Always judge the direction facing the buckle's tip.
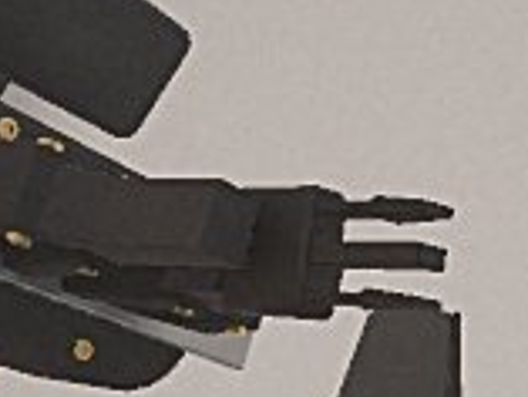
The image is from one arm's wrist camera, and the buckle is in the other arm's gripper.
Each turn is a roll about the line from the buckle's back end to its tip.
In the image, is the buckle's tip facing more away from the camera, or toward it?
toward
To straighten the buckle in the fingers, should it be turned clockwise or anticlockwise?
clockwise
